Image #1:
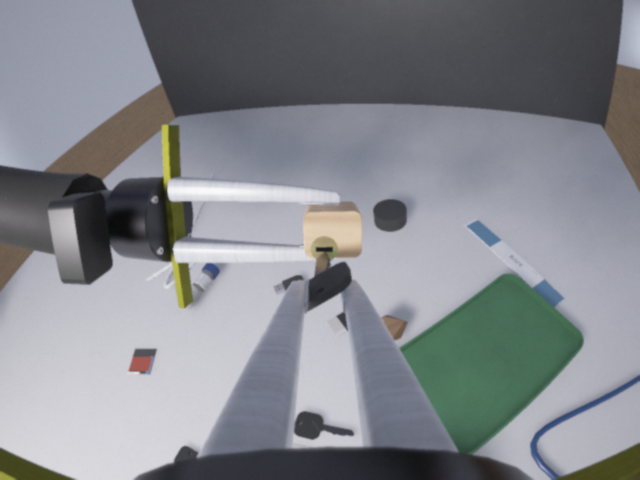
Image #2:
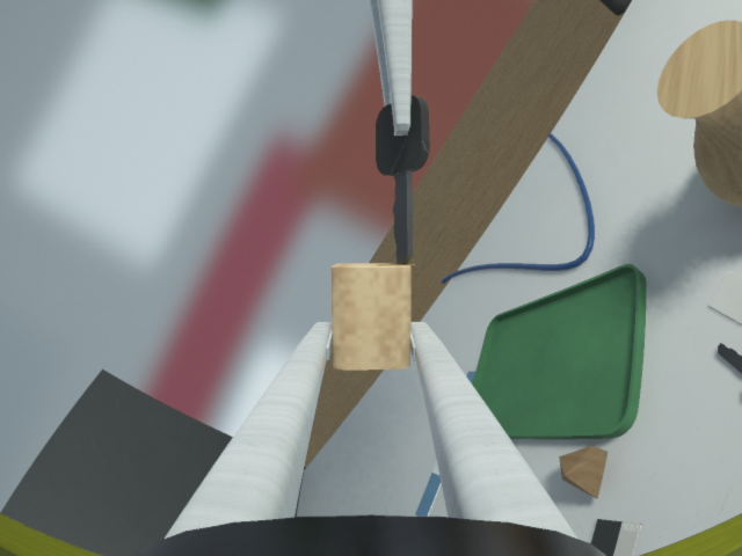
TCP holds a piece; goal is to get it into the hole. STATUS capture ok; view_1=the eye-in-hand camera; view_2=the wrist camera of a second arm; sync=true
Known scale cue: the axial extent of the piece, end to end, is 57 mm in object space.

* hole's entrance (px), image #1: [324, 249]
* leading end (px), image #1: [324, 254]
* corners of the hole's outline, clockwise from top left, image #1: [315, 246], [332, 246], [333, 251], [315, 252]
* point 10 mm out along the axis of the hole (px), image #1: [324, 255]
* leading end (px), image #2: [402, 264]
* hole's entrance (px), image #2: [393, 265]
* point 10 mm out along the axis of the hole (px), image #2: [393, 235]
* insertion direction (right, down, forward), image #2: [0.00, 1.00, 0.07]
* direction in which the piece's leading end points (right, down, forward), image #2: [0.01, 1.00, 0.08]
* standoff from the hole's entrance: 0.2 mm
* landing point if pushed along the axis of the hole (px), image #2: [402, 264]
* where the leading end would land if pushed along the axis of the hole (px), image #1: [324, 254]
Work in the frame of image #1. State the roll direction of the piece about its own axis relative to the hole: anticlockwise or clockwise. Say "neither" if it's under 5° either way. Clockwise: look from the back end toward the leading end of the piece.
anticlockwise
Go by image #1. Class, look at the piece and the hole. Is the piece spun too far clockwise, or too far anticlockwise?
anticlockwise
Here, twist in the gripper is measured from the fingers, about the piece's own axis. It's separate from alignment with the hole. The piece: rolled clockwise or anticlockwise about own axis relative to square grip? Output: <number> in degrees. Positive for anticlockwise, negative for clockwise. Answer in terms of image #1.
+32
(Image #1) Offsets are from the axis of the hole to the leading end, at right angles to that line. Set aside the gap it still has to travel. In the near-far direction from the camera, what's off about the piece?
It's too far from the camera.
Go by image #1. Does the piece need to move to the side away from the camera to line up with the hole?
No
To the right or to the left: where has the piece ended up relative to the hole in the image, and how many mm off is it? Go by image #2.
To the right, 3.0 mm
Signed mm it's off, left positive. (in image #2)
-3.0 mm
